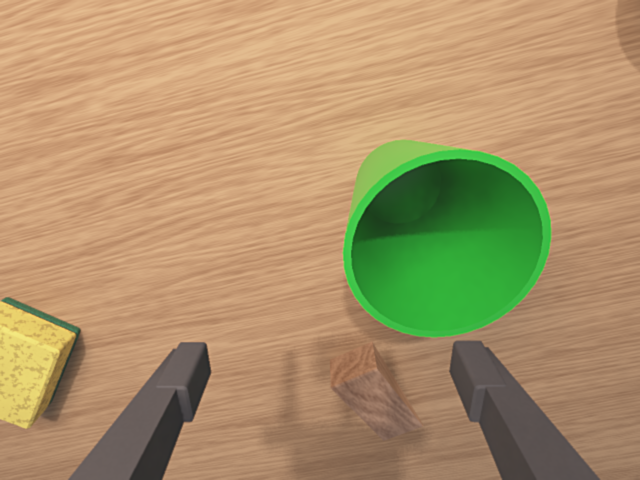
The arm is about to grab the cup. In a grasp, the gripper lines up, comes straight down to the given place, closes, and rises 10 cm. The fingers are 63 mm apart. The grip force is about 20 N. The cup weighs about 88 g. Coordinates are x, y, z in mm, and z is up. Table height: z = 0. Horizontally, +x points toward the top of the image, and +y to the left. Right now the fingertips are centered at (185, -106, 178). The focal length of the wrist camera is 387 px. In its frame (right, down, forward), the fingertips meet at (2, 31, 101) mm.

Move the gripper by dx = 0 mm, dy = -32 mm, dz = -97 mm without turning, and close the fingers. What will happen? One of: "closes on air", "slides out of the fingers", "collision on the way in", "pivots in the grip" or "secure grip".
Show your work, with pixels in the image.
Open fingertips: (328, 226) and (456, 224)
Their height above the table: 81 mm
Way in: clear.
The fingers overlap it by 29 mm from their tips.
Width at the pads: 4 mm
Once gripped, the pads press on it about 5° from head-on.
Weight: about 88 g
Center of mass: (416, 209), 40 mm horizontally from the middle of where it's gripped
The pads can hold that.
Answer: secure grip

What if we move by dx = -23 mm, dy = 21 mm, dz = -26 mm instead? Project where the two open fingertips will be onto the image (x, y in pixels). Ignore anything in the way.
(179, 358) and (359, 357)

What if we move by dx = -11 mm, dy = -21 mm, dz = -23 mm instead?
(297, 338) and (491, 337)

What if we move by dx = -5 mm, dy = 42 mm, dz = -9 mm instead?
(76, 350) and (291, 349)
